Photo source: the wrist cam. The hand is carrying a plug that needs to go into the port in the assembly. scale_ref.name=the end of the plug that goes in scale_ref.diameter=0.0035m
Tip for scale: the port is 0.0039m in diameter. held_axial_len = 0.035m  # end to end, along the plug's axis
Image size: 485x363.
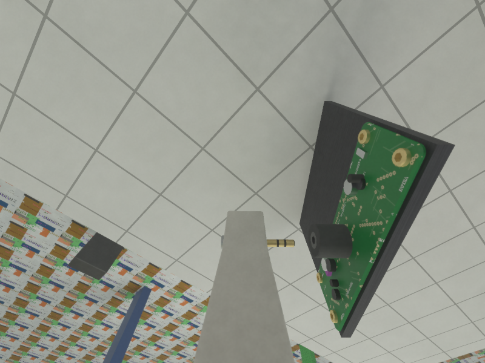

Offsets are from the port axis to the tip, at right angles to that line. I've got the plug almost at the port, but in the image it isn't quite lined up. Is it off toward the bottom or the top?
bottom
